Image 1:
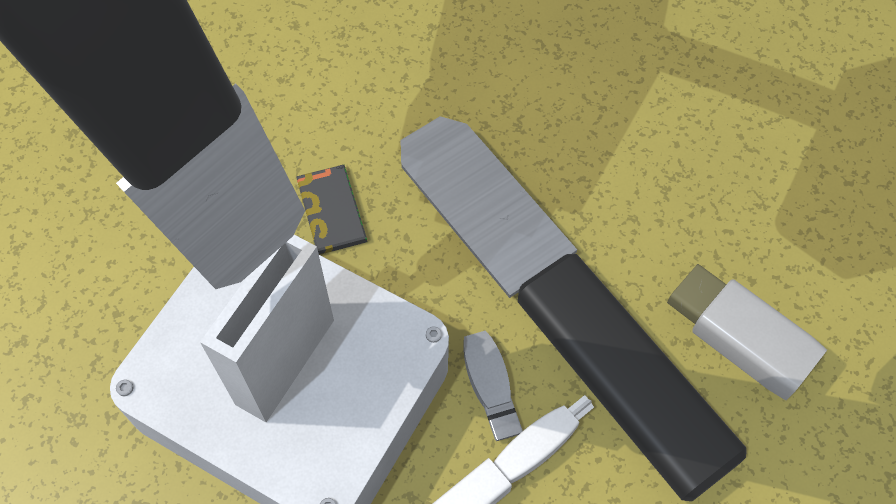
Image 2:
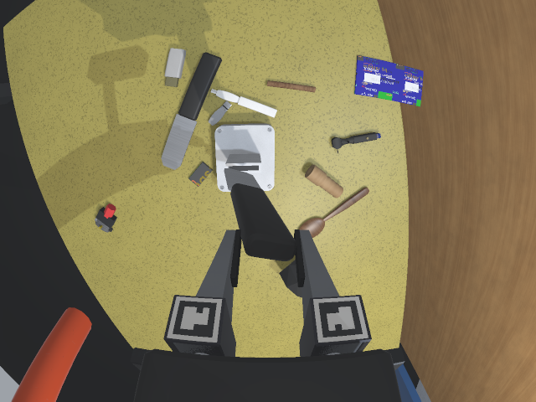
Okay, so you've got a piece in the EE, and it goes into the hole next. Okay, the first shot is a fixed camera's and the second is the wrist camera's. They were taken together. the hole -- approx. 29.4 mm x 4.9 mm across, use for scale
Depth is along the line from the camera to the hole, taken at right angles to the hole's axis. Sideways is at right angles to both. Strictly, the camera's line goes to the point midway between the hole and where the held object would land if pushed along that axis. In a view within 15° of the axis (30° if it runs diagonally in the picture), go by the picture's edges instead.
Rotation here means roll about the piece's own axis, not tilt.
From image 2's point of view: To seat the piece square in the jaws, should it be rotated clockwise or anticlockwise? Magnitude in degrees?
anticlockwise, 17 degrees
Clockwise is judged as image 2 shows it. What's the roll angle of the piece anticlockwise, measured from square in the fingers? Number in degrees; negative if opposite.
-17
